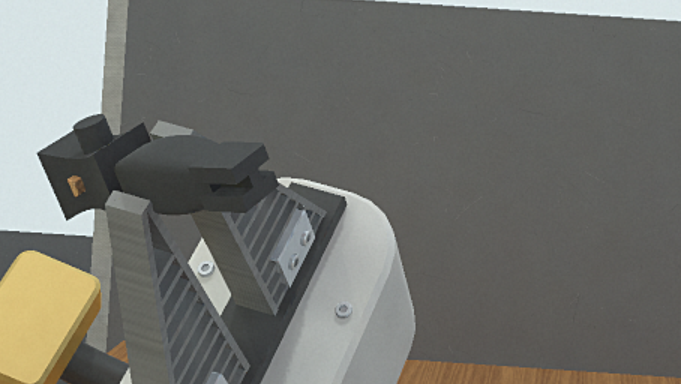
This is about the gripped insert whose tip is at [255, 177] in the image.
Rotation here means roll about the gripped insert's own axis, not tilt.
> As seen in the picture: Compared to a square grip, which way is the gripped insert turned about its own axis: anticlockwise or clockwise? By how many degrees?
25° clockwise
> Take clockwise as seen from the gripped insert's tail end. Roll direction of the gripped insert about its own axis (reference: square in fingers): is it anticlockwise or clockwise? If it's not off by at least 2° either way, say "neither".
anticlockwise
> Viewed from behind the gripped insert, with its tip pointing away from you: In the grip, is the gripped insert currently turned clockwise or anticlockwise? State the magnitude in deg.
25° anticlockwise
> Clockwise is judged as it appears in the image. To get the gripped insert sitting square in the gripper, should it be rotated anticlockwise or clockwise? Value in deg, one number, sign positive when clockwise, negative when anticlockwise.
-25
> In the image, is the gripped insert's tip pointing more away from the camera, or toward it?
toward
